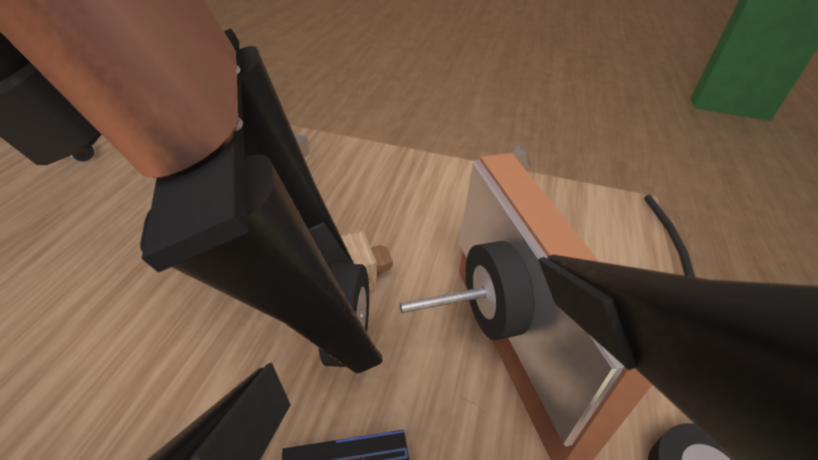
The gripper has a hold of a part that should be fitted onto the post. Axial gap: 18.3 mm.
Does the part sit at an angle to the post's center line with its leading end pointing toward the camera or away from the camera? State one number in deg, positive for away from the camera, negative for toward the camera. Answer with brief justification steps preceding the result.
If it were straight, the part would be seen about 83° from end-on
It's seen about 99° from end-on
Its rear end leans 99 - 83 = 16° away from the camera, so its leading end points toward the camera
Answer: -16
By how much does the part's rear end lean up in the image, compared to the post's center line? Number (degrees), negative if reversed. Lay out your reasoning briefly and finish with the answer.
Leading end at [361, 315]
10 mm back along its center line: [339, 313]
If it were straight, that would be at [339, 319]
The difference has a component of 5.2 px up in the image
At about 2.22 px/mm, that's 5.2 / 2.22 = 2.3 mm
Its rear end leans asin(2.3 / 10) = 13° that way, so its leading end points down in the image
Answer: +13
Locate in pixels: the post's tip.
[400, 308]
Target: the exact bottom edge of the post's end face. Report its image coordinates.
[401, 313]
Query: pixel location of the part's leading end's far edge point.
[368, 316]
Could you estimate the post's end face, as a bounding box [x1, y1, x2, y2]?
[399, 302, 402, 313]
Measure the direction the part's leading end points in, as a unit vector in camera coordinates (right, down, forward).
[1.00, 0.04, -0.07]
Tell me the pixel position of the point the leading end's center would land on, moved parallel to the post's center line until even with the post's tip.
[399, 307]
